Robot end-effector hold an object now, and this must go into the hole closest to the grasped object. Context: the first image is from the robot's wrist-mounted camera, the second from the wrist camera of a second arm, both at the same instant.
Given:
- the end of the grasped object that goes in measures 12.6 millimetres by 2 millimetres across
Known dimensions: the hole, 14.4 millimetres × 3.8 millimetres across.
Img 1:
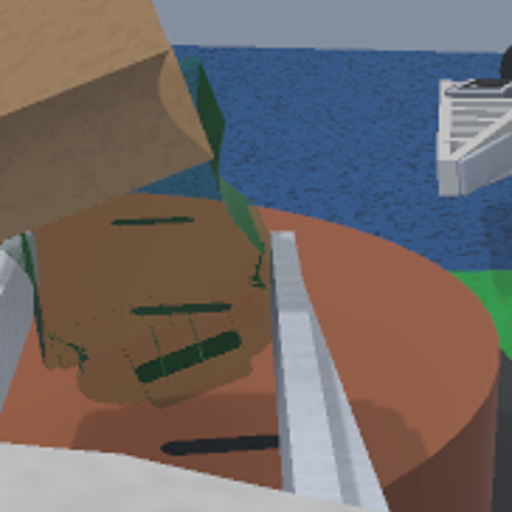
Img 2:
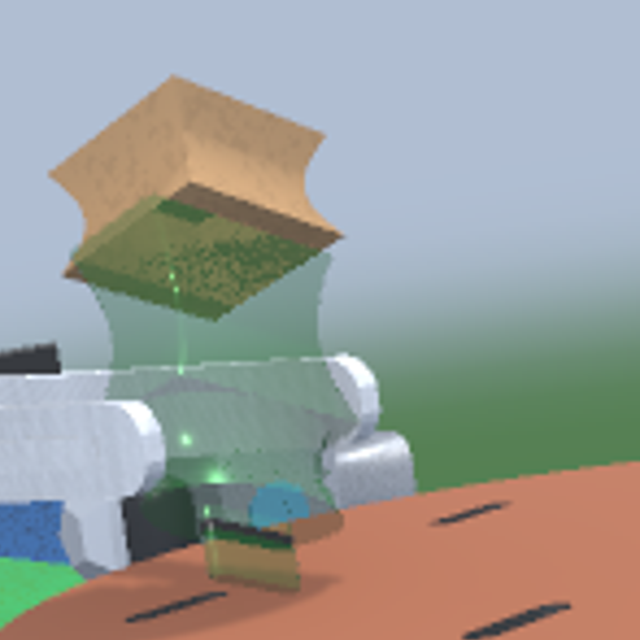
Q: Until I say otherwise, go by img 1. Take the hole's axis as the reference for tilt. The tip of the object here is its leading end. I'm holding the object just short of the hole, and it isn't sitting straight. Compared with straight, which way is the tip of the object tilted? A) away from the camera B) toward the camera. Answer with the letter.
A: A
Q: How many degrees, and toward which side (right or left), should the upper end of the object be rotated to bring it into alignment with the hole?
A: 17.0° to the right
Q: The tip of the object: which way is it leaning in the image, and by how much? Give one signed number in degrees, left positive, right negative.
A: -17.0°
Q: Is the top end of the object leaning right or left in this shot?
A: Left.
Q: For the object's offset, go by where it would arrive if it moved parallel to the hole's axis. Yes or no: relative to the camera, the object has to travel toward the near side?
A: Yes
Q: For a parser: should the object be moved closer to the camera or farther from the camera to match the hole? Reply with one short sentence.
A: It should be moved closer to the camera.
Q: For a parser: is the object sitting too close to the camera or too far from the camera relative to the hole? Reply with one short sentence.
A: It is too far from the camera.
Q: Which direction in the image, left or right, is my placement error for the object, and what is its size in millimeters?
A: Left, 2.5 mm
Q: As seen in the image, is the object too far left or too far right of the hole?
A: Too far left
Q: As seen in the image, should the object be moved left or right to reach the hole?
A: Right
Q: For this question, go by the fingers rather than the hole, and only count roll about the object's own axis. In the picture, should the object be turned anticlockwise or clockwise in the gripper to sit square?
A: clockwise
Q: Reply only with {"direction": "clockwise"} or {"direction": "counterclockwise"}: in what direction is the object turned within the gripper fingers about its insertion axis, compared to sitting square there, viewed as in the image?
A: {"direction": "counterclockwise"}
